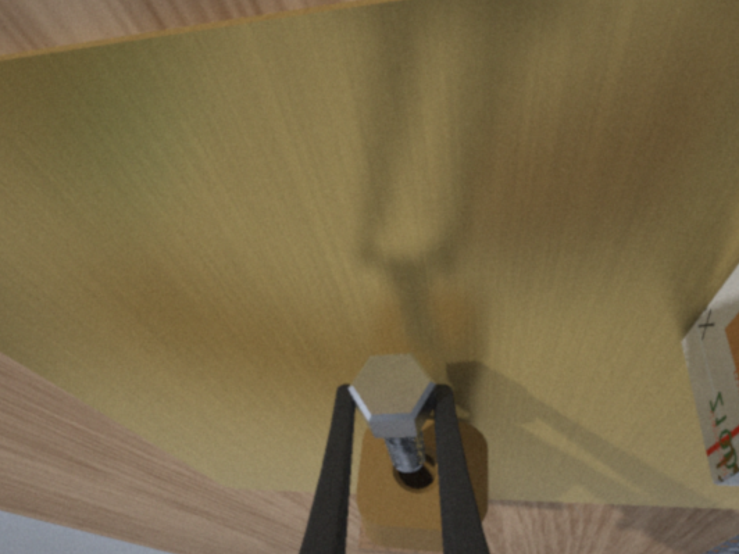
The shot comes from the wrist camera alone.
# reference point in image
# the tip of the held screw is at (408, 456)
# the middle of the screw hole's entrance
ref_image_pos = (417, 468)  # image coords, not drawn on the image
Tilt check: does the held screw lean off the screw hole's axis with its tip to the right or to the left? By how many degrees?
right, 7°
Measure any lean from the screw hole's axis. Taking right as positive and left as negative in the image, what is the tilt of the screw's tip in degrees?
7°
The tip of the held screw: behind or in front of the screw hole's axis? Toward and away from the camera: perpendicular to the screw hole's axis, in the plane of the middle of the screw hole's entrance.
behind
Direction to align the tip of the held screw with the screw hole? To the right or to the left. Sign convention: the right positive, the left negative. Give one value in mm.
4
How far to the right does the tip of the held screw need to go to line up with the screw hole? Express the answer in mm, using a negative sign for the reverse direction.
4
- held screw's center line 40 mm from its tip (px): (394, 400)
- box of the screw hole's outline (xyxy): [398, 449, 437, 487]
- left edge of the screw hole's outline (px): (398, 465)
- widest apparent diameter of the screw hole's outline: 40 px
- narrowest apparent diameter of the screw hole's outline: 38 px
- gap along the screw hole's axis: 3 mm
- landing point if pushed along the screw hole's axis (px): (407, 459)
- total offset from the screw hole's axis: 5 mm
